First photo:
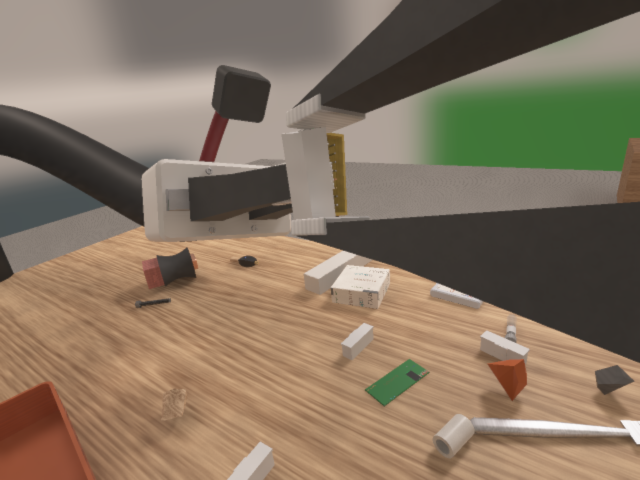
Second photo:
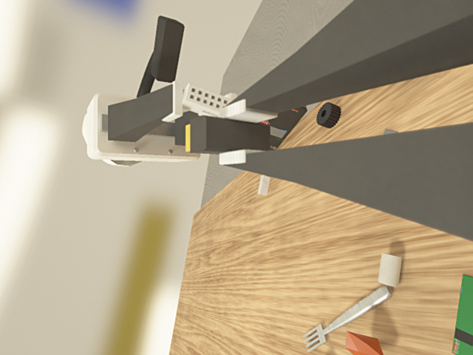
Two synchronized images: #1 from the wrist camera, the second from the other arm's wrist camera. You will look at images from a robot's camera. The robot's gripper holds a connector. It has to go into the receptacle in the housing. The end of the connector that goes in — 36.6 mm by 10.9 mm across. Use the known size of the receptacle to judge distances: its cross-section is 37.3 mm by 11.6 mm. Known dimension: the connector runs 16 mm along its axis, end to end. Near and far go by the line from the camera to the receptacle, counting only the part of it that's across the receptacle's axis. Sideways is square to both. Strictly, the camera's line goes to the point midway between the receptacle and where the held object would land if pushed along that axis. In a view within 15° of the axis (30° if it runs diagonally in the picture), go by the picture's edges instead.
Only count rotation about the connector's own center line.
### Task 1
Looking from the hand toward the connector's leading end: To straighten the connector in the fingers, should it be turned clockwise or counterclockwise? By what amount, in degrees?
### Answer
Clockwise, 13°
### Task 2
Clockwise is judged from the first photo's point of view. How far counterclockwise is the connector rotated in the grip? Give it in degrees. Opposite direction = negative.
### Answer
13
